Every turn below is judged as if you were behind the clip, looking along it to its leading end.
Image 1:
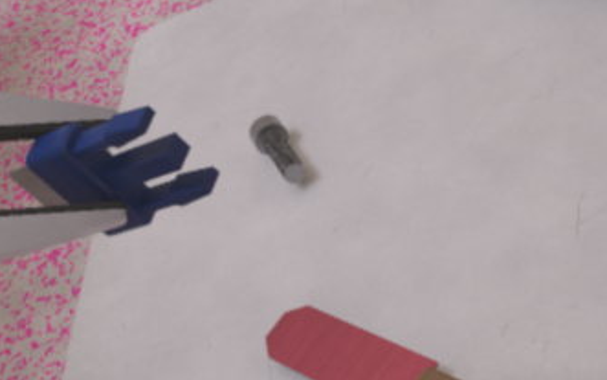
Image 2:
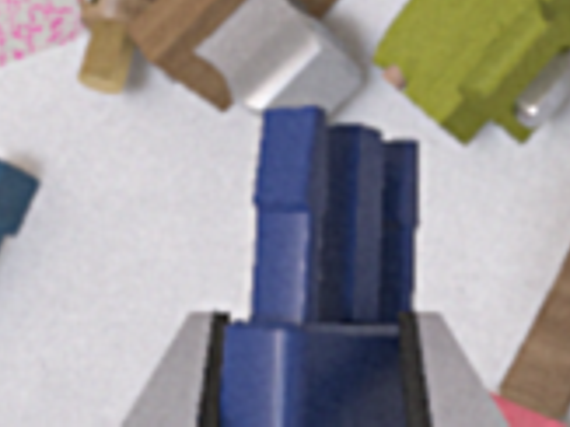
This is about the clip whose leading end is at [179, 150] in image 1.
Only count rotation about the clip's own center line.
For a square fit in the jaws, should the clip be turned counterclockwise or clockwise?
clockwise
